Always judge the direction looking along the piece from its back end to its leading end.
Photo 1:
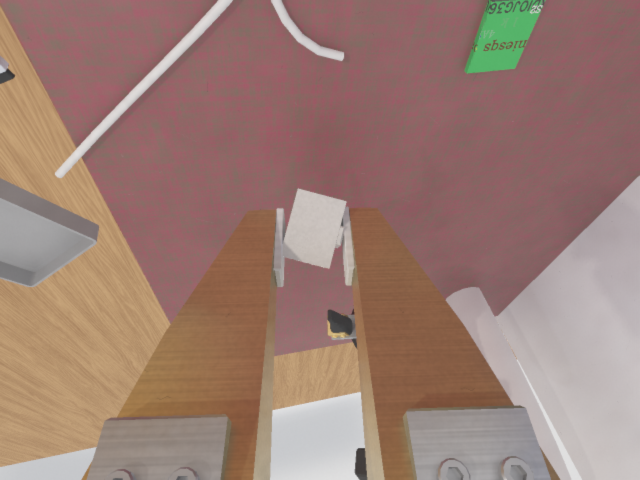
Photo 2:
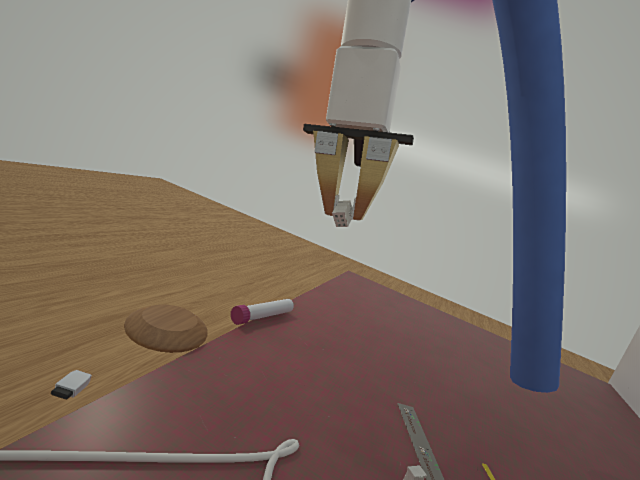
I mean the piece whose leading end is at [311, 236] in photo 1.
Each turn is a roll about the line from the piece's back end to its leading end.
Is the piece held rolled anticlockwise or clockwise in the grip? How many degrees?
16° clockwise

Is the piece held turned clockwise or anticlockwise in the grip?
Clockwise
